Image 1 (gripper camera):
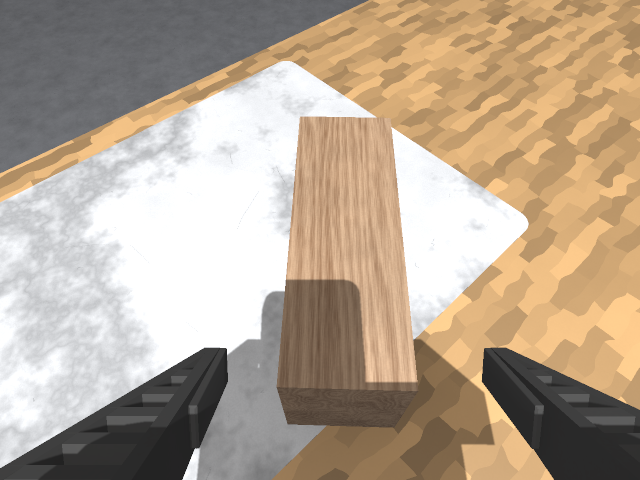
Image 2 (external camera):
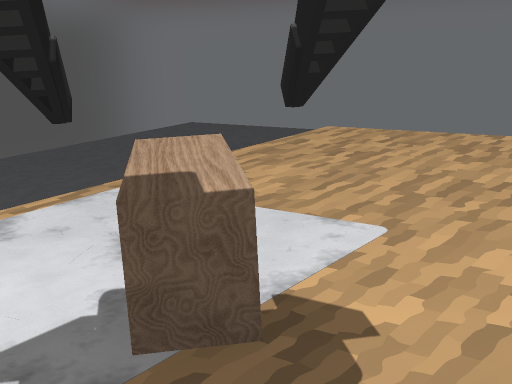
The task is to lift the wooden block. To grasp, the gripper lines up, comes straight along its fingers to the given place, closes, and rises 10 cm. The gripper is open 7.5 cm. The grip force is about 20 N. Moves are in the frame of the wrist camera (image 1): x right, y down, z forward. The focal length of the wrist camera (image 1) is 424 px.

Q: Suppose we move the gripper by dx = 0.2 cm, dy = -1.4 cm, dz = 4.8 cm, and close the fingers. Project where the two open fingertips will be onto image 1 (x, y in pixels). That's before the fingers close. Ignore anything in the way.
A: [258, 295] and [442, 295]

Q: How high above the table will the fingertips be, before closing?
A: 6.6 cm

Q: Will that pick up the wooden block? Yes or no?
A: No

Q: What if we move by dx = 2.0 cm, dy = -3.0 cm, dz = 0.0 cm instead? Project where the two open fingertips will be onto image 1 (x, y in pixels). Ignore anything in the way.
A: [295, 261] and [549, 261]

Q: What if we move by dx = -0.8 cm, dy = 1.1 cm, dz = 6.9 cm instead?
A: [243, 344] and [406, 344]

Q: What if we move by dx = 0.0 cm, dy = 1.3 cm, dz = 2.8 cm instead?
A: [244, 378] and [452, 378]

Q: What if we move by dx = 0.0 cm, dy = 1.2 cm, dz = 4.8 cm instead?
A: [253, 359] and [437, 359]
